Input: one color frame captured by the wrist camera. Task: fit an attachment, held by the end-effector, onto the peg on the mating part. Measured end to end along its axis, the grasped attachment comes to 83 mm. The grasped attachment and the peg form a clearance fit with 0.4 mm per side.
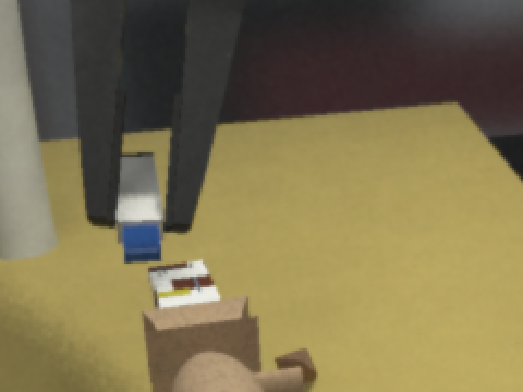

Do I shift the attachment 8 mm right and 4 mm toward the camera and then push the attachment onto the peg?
Not yet. That move goes the wrong way. Swing the attachment's rear end 3° left, pivoting on its leading end. Turn it 3° clockwise, as seen from its rear end. Move the attachment 8 mm left and 4 mm toward the camera. Then push it straight on.
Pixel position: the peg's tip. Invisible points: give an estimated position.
(143, 256)
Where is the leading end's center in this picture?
(177, 278)
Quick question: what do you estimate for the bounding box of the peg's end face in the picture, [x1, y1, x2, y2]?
[127, 252, 158, 261]
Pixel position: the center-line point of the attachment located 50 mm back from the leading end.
(204, 365)
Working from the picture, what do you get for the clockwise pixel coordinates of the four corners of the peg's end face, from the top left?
(127, 253), (157, 252), (158, 259), (128, 261)
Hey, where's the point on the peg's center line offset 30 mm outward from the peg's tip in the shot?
(146, 303)
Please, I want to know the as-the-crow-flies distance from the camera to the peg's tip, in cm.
21.7 cm
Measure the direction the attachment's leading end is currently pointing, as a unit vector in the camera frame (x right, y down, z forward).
[-0.18, -0.39, 0.91]
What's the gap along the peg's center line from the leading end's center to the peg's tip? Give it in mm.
8 mm
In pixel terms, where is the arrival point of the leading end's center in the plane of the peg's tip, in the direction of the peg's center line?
(175, 267)
